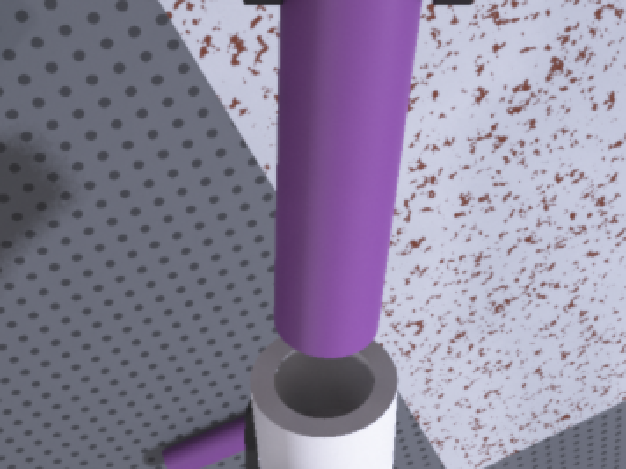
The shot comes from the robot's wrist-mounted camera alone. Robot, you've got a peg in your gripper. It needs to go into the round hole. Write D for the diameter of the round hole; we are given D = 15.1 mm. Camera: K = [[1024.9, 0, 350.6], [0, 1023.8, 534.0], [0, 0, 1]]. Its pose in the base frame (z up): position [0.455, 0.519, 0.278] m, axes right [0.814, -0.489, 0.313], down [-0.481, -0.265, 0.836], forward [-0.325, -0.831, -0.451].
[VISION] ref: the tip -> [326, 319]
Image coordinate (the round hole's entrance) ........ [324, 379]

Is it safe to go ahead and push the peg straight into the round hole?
Not yet. Tilt the peg's back end 4.1 degrees left, pivoting on its tip. Shift the peg 0.5 mm left and 2.0 mm away from the camera. Then guide it straight in.
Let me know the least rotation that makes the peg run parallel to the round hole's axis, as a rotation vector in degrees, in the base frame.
[0, 0, 4]
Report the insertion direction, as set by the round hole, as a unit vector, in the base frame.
[-0.54, -0.84, 0.07]
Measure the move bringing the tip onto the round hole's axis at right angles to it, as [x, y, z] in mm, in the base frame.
[0.0, -0.2, -2.1]
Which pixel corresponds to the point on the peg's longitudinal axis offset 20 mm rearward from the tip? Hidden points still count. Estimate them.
[335, 198]
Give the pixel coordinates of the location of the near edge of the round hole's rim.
[325, 418]
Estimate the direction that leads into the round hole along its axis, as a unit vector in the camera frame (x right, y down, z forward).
[-0.01, 0.54, 0.84]
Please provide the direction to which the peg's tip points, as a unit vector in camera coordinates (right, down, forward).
[-0.08, 0.56, 0.82]
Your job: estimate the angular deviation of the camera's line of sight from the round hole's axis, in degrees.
41.3
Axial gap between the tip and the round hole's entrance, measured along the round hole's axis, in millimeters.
14.6 mm
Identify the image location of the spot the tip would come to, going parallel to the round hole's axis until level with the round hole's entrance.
[327, 389]
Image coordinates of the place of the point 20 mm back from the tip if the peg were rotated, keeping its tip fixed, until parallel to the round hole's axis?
[324, 201]
